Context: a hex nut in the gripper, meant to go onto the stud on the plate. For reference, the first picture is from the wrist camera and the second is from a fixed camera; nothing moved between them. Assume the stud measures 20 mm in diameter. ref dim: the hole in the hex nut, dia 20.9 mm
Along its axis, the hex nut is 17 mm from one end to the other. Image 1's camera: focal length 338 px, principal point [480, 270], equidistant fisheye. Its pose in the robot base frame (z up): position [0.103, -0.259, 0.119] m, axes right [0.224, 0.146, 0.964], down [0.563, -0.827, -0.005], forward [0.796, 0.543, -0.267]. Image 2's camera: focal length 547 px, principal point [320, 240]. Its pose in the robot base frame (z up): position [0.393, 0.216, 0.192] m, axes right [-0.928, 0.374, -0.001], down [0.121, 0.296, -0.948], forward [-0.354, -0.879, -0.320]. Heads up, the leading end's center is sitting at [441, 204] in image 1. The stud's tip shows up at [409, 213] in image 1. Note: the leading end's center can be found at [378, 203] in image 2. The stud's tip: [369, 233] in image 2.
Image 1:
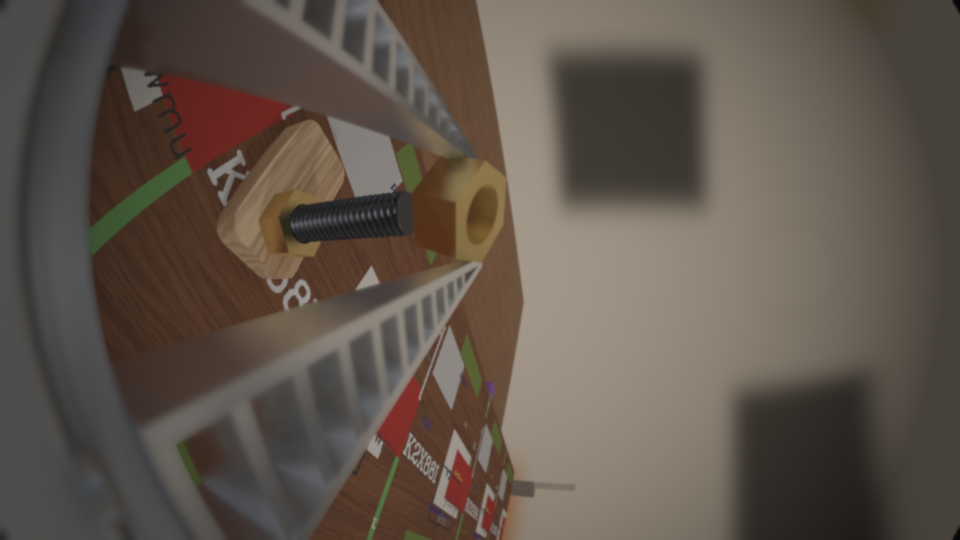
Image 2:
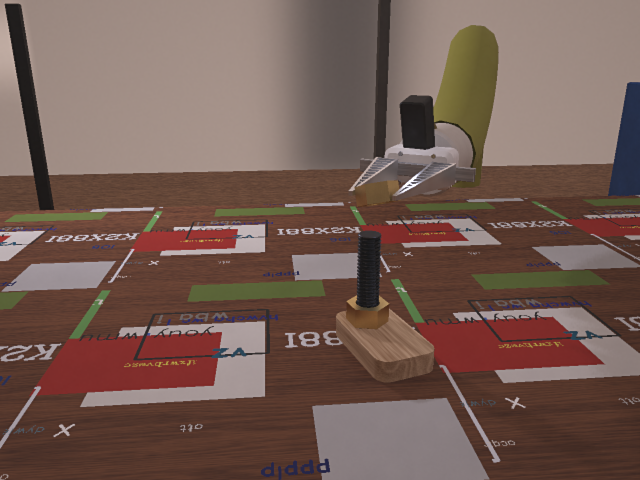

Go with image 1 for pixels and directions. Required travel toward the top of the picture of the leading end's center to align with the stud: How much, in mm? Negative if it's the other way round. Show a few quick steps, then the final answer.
Leading end at [441, 204], stud at [409, 213]
Gap along the axis ≈ 21.7 mm
Pushed straight on, it lands at [389, 209]
Its miss has a component of 5.5 px toward the top of the picture
Scale that way ≈ 2.47 px/mm
Offset = 5.5 / 2.47 = 2.2 mm
So: -2.2
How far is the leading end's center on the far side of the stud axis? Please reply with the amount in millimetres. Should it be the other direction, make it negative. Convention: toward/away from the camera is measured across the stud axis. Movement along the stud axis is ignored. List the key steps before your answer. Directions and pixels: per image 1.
Image 1: leading end at [441, 204], stud at [409, 213]
Image 2: leading end at [378, 203], stud at [369, 233]
Let g be the gap along the axis, d the offset away from image 1's camera, and s the offset downward in image 1
s ≈ -2.2 mm
In image 1 it looks 11.8 mm out along the axis: 0.89 g + 0.46 d = 11.8
In image 2 it looks 25.3 mm out along the axis: 0.95 g - 0.29 d + 0.09 s = 25.3
Solving: g = 21.8 mm, d = -16.5 mm
So: -16.5
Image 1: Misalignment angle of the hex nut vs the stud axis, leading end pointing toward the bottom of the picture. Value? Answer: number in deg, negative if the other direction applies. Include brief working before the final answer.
Leading end at [441, 204]
10 mm back along its center line: [465, 210]
If it were straight, that would be at [468, 203]
The difference has a component of 7.3 px toward the bottom of the picture
At about 2.89 px/mm, that's 7.3 / 2.89 = 2.5 mm
Its back end leans asin(2.5 / 10) = 14° that way, so its leading end points toward the top of the picture
So: -14
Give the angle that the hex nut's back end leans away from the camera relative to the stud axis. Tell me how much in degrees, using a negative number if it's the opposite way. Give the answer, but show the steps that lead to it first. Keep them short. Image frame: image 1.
Leading end at [441, 204]
10 mm back along its center line: [465, 210]
If it were straight, that would be at [468, 203]
The difference has a component of 2.0 px nearer to the camera
At about 0.87 px/mm, that's 2.0 / 0.87 = 2.3 mm
Its back end leans asin(2.3 / 10) = 13° that way, so its leading end points further from the camera
So: -13
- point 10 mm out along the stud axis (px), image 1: [430, 211]
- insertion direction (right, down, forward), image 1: [-0.96, 0.01, 0.27]
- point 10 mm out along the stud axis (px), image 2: [370, 222]
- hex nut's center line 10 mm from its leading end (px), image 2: [377, 192]
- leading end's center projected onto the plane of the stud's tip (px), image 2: [378, 228]
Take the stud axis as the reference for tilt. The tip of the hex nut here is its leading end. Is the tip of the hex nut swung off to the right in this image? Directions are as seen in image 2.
Yes.
